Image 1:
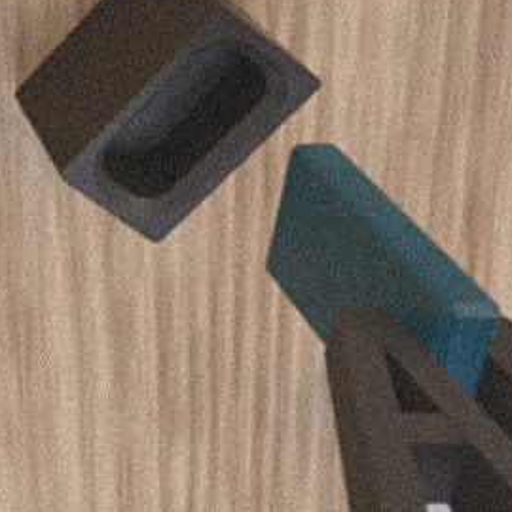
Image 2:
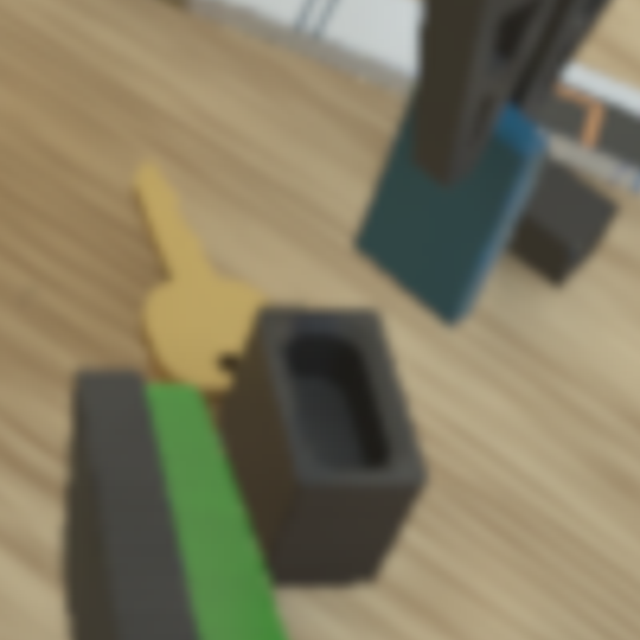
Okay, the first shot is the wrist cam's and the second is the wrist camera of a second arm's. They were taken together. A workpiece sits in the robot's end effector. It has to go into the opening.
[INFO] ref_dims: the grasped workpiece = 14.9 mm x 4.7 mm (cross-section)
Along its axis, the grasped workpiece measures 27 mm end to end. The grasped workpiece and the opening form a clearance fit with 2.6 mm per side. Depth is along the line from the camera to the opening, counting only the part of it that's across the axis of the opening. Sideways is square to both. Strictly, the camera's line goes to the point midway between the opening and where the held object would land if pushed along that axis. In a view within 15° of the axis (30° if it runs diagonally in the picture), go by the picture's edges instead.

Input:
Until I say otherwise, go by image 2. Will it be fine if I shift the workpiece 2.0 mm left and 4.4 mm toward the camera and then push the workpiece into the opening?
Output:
No. Roll the workpiece 36° clockwise, as seen from its back end. Then make that move, and push it straight in.
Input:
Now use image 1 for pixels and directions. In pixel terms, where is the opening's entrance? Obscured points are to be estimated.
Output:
[189, 130]
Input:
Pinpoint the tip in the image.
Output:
[297, 205]
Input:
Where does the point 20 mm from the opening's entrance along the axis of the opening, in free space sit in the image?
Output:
[270, 231]
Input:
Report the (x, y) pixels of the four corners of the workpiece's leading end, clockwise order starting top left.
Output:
[295, 146], [325, 146], [299, 261], [269, 261]
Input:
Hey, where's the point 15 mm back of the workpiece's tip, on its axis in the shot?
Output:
[377, 296]
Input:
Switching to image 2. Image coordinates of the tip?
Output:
[408, 283]
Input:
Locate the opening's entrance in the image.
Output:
[341, 391]
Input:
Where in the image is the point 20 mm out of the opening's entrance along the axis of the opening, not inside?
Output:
[394, 270]
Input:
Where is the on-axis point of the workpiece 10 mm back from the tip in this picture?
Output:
[436, 219]
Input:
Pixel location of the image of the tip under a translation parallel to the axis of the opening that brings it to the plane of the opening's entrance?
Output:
[369, 373]
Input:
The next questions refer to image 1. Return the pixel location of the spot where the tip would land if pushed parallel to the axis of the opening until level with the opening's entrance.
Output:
[232, 132]
